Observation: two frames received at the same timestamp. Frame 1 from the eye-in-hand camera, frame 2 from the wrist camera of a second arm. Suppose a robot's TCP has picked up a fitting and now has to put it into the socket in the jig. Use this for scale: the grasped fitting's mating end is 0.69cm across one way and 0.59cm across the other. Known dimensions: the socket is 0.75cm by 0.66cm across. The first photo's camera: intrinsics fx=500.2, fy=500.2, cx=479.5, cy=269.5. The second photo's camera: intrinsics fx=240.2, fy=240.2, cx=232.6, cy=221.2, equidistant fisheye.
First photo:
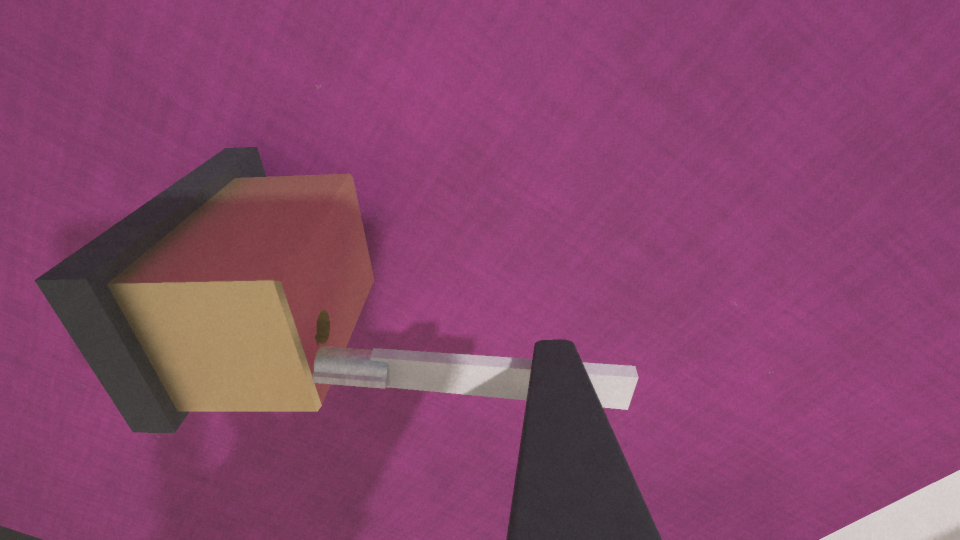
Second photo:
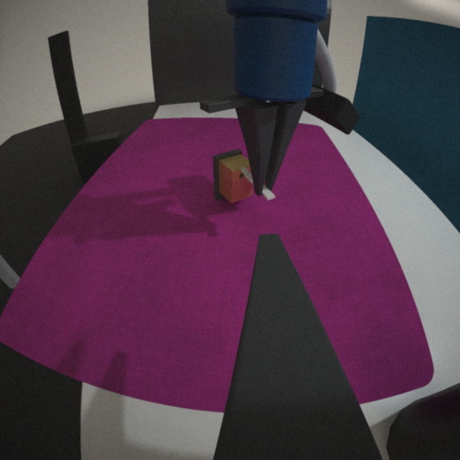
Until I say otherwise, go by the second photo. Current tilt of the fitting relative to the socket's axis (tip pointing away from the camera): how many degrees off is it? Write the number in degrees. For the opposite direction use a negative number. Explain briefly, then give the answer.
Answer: If it were straight, the fitting would be seen about 46° from end-on
It's seen about 42° from end-on
Its tail end leans 46 - 42 = 4° closer to the camera, so its tip points farther from the camera
So: 4
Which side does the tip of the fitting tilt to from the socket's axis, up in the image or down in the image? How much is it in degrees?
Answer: 5° up
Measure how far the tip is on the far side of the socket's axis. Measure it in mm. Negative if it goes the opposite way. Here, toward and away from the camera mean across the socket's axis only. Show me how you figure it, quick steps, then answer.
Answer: The second photo: tip at (242, 169), socket at (241, 175)
The first photo: tip at (319, 362), socket at (323, 327)
Let g be the gap along the axis, d the offset away from the second photo's camera, and s the offset downward in the second photo
s ≈ -6.0 mm
In the second photo it looks -3.3 mm out along the axis: 0.73 g + 0.68 d + 0.01 s = -3.3
In the first photo it looks 6.2 mm across the axis (down is positive): -0.99 d + 0.12 s = 6.2
Solving: g = 2.1 mm, d = -7.0 mm
So: -7.0
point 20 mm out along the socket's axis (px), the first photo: (427, 325)
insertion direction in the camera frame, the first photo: [-1.00, 0.02, 0.08]
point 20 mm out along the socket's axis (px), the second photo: (252, 184)
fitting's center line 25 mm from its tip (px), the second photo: (254, 181)
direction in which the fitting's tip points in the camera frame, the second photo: [-0.45, -0.62, 0.65]
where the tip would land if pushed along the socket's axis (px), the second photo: (241, 168)
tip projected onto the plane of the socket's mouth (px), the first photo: (307, 362)
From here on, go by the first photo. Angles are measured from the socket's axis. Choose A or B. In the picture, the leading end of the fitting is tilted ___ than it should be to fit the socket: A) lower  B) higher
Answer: B
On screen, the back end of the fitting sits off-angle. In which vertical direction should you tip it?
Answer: Up
